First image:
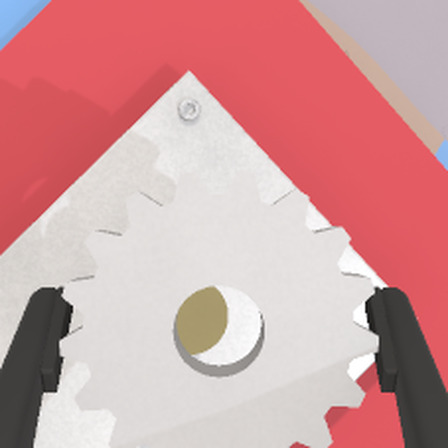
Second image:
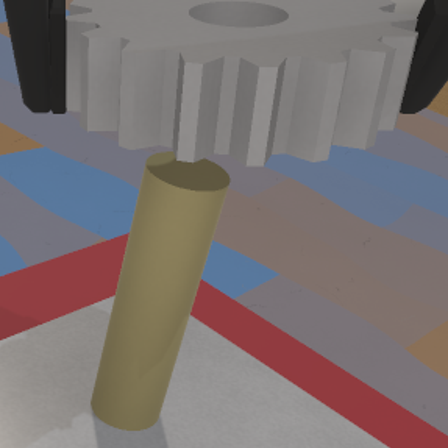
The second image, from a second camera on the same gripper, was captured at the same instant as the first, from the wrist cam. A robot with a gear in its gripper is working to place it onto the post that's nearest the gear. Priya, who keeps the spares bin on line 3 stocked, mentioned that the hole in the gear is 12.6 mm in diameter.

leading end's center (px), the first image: (218, 323)
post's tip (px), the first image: (190, 316)
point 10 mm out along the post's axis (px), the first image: (199, 325)
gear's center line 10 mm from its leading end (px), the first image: (218, 330)
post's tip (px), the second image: (188, 170)
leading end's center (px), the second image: (228, 102)
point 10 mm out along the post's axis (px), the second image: (206, 100)
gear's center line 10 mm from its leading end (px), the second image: (237, 21)
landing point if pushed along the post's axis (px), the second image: (208, 173)
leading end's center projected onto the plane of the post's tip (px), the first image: (208, 314)
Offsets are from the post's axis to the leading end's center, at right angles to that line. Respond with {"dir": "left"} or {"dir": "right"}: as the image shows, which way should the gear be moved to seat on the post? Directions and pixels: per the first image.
{"dir": "left"}
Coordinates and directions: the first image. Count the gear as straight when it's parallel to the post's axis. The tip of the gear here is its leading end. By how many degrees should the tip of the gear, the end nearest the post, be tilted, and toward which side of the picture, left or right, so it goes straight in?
9° to the left
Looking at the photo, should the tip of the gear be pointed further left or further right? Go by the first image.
It should be pointed further left.
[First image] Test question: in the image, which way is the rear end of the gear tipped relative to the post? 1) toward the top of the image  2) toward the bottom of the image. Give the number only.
1
